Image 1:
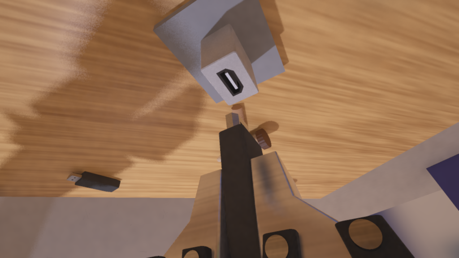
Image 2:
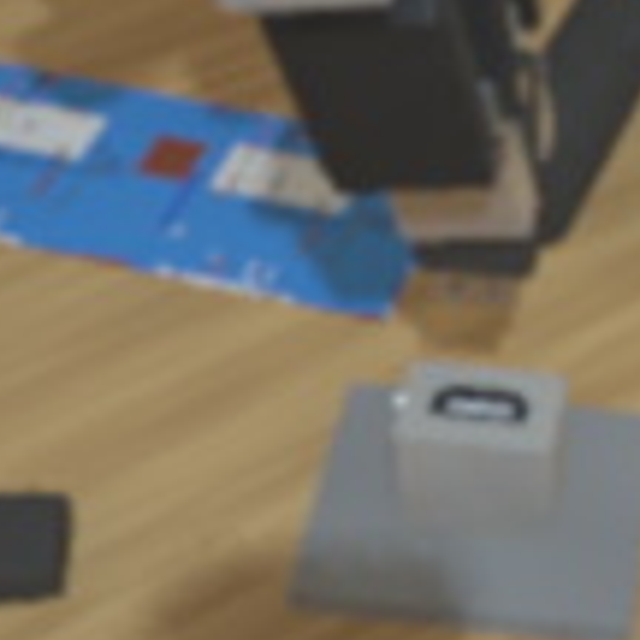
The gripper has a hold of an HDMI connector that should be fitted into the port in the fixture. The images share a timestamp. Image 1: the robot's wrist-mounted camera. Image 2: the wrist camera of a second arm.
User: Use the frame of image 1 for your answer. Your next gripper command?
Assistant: It's lined up and straight, so slide it straight in.
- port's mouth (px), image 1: (231, 82)
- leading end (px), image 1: (238, 122)
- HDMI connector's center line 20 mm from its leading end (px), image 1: (245, 165)
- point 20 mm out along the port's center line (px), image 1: (236, 112)
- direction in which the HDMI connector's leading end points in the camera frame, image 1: [-0.10, -0.79, 0.61]
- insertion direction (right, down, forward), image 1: [-0.10, -0.79, 0.61]
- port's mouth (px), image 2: (480, 403)
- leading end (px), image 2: (478, 297)
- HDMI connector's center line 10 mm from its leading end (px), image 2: (477, 252)
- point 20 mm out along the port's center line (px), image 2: (478, 321)
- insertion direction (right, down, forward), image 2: [-0.05, 0.70, 0.71]
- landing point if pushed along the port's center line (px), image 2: (480, 403)
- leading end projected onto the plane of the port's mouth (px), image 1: (231, 82)
